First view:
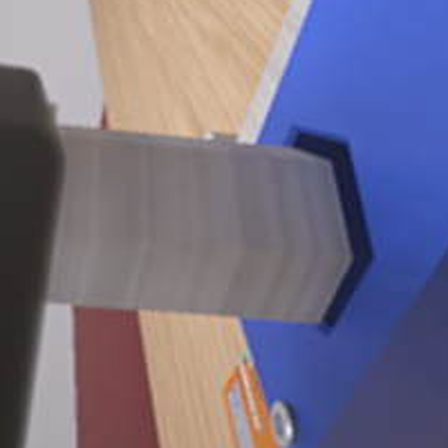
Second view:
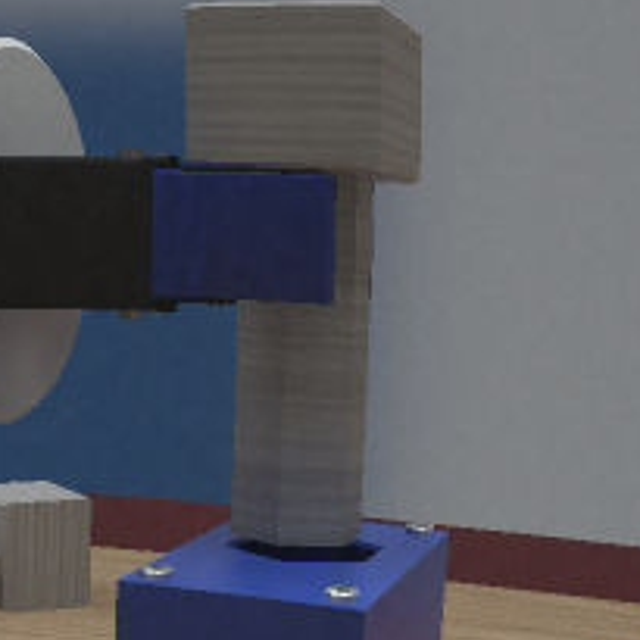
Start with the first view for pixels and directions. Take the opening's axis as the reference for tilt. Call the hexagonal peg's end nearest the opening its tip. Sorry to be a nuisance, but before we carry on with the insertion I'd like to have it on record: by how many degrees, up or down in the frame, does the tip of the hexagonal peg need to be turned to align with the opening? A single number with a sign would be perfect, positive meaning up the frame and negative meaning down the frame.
-2°
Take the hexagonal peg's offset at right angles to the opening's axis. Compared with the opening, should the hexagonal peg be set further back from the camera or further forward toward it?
Further back
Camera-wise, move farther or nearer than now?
Farther
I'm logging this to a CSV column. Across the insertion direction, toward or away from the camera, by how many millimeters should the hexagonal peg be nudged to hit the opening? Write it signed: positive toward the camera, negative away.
-2
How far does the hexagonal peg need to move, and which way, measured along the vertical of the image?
1 mm toward the top
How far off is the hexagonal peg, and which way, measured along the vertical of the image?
1 mm toward the bottom
